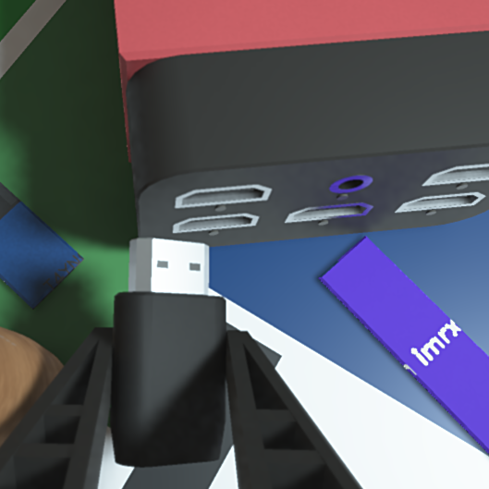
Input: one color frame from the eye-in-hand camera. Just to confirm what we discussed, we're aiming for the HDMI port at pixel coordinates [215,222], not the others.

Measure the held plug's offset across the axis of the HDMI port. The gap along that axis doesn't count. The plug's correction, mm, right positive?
8.3 mm
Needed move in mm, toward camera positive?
-15.5 mm
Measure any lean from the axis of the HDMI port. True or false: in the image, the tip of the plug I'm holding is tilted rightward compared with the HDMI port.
True
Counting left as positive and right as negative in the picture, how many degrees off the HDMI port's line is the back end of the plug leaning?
8°
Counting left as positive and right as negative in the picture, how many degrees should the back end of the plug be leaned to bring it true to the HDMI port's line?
-8°
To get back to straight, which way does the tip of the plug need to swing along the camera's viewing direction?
Away from the camera
